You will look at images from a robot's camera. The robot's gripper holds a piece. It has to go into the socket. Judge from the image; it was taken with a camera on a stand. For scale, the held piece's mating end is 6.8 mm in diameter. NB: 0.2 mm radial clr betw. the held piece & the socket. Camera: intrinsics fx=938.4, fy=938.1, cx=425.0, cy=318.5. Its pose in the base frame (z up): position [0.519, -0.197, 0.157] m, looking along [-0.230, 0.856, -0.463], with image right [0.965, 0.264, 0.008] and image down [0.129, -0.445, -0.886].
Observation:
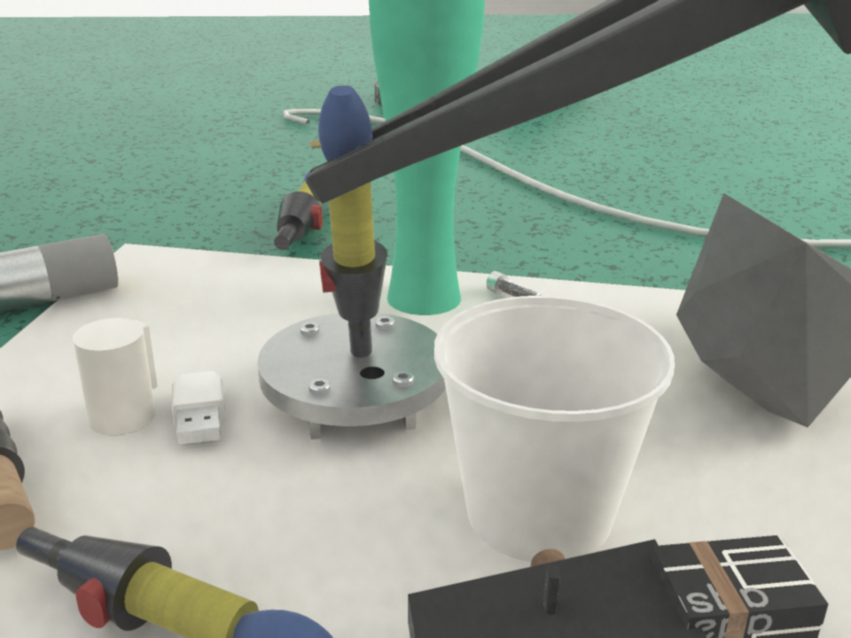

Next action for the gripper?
Swing the piece's back end 2.1 deg to the right and 9.5 deg further from the camera, pivoting on its tip. Move the piece 3.0 mm to the right and 11.9 mm nearer to the camera. Then guide it straight in.
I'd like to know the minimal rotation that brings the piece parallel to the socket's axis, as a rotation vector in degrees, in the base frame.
[-10, -1, 0]
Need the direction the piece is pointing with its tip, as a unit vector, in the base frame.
[-0.02, 0.17, -0.99]
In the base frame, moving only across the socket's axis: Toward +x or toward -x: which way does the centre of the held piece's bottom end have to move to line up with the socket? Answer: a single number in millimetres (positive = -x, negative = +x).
-6.8
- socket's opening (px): (372, 372)
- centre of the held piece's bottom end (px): (361, 350)
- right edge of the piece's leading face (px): (372, 350)
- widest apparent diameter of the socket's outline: 25 px
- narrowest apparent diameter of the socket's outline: 13 px
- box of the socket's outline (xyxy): [359, 366, 384, 379]
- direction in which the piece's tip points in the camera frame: [0.02, 0.80, 0.61]
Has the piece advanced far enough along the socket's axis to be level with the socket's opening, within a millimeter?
yes
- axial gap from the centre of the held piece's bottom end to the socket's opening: 0.7 mm
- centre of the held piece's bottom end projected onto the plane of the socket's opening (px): (361, 352)
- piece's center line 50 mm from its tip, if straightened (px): (357, 195)
